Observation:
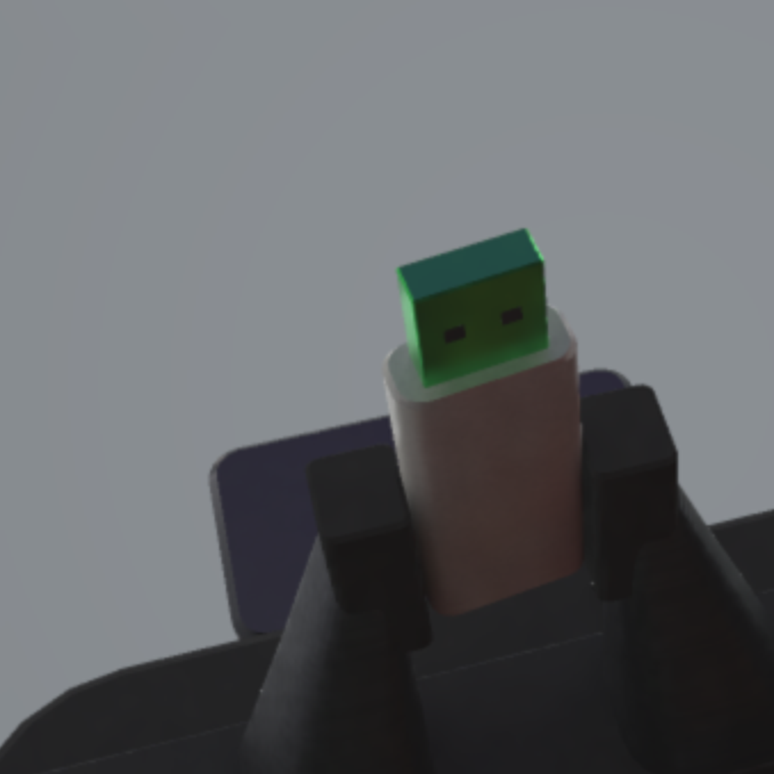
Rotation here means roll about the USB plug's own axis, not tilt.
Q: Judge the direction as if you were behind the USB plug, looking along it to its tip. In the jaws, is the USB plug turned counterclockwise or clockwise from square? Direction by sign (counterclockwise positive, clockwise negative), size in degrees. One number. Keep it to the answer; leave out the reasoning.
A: -7
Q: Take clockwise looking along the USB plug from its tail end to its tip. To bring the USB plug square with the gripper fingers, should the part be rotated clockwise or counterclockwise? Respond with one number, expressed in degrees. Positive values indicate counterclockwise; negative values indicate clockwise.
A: 7
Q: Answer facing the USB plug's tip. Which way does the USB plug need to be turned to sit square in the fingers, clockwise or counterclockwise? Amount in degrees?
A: 7 deg clockwise
